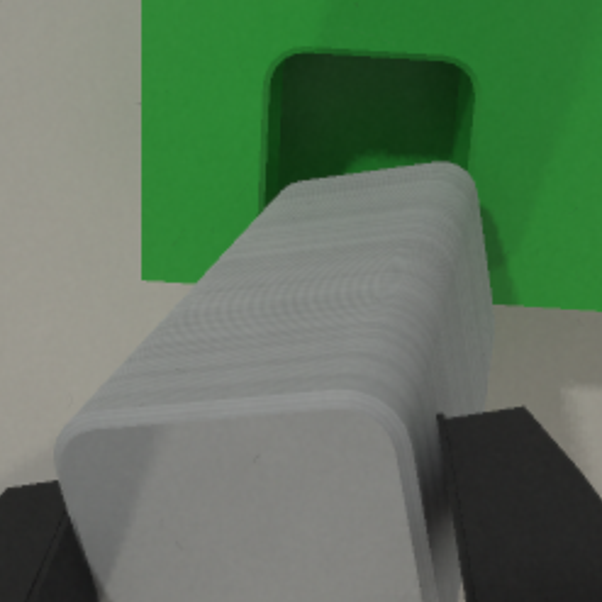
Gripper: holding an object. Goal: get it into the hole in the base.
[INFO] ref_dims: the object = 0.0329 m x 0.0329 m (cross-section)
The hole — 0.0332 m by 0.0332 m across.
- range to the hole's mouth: 17.8 cm
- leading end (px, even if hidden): [385, 268]
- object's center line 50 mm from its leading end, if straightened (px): [393, 382]
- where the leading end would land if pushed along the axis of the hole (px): [384, 257]
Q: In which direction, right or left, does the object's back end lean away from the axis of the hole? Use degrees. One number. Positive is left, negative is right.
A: 9.1
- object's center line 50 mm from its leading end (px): [326, 399]
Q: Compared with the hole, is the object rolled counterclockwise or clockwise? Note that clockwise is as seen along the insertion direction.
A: counterclockwise
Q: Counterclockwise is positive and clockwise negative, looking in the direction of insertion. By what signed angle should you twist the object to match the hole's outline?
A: -13.8°
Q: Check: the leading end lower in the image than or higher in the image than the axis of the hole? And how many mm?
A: lower, 16 mm
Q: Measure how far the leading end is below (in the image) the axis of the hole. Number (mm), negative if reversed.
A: 16
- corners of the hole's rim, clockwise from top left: [270, 50], [479, 64], [458, 266], [262, 253]
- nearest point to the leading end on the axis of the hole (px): [367, 169]
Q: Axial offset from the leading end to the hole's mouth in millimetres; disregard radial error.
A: Can't tell exactly from nearly end-on: probably 0 to 12 mm. A side view would help.
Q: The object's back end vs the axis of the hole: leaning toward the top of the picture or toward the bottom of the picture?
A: down
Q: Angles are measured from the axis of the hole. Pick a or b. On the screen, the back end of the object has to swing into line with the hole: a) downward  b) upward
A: b
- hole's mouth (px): [367, 161]
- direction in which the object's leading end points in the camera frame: [0.19, -0.38, 0.91]
